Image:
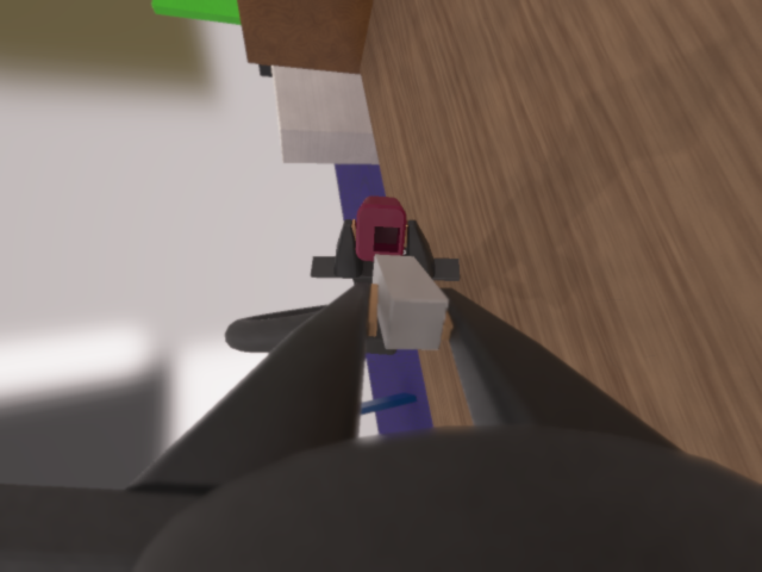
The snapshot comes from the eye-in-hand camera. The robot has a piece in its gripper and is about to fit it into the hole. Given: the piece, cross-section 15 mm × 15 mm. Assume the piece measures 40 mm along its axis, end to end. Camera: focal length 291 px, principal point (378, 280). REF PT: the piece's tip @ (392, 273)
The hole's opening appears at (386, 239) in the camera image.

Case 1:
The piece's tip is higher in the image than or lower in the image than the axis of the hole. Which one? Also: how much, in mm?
higher, 1.7 mm

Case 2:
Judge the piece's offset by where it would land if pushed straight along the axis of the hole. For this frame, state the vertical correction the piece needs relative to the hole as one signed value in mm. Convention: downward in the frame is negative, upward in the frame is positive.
-1.7 mm

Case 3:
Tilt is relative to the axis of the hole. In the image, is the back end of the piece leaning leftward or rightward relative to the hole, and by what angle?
Rightward, 7°

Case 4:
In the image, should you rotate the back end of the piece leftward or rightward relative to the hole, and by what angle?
Leftward, 7°

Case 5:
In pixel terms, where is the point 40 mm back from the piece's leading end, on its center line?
(416, 325)

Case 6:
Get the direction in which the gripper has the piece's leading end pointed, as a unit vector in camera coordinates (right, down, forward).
[-0.12, -0.36, 0.92]

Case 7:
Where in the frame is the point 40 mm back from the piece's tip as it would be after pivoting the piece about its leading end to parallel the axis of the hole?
(397, 323)

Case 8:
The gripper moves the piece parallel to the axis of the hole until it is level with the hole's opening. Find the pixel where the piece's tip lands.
(388, 236)
